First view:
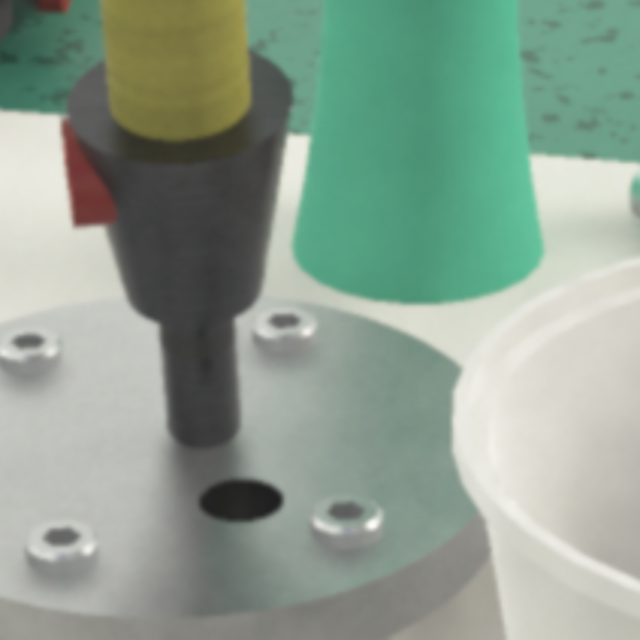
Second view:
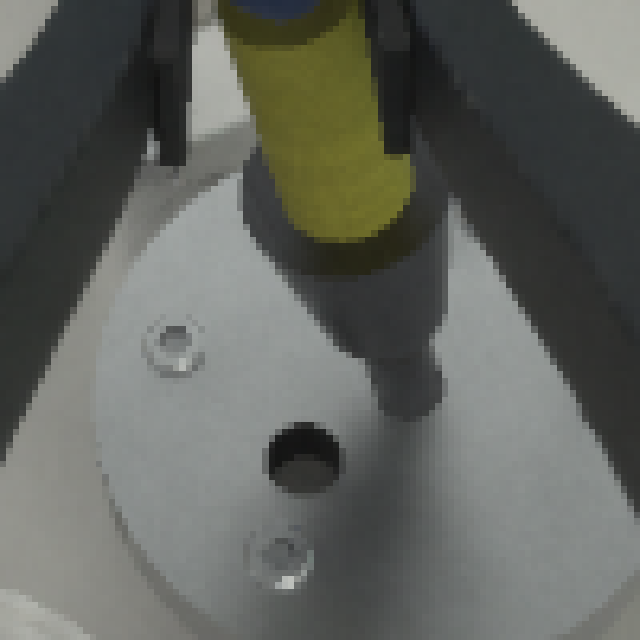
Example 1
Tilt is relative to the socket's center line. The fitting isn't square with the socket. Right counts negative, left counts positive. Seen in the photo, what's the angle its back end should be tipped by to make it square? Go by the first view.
-2°
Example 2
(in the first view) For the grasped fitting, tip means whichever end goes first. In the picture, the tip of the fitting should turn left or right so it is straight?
left
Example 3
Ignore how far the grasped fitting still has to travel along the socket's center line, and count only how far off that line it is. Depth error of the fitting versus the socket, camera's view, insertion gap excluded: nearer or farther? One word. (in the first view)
farther
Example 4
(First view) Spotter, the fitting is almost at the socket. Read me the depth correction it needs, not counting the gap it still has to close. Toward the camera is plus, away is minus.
+11.9 mm
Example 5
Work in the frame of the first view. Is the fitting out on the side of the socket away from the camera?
Yes
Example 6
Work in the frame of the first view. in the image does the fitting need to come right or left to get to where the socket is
right
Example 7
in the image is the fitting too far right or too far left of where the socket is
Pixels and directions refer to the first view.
too far left
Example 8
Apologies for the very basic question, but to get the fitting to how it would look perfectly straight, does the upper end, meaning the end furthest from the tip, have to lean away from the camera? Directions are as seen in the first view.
Yes
